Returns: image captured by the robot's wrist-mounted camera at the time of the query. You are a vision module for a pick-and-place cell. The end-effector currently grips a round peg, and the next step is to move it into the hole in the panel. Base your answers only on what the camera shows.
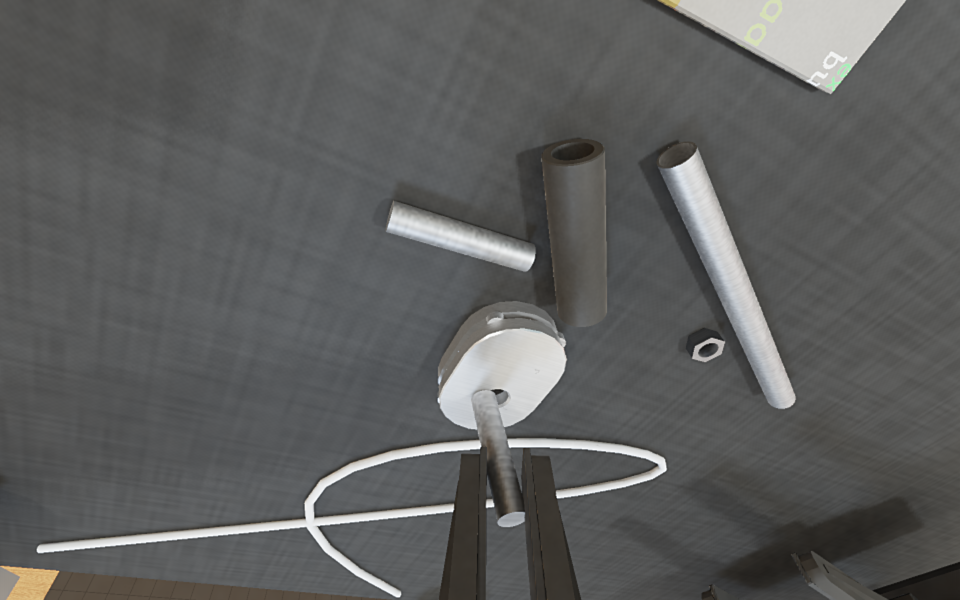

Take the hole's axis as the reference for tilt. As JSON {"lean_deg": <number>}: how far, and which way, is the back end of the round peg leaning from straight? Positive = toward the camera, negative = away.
{"lean_deg": -3}
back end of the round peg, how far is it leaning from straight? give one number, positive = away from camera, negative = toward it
+3°
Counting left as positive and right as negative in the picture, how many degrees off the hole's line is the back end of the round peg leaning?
-5°
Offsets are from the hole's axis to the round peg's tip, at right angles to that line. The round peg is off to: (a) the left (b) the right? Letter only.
a
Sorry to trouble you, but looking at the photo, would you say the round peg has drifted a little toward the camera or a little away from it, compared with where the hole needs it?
toward
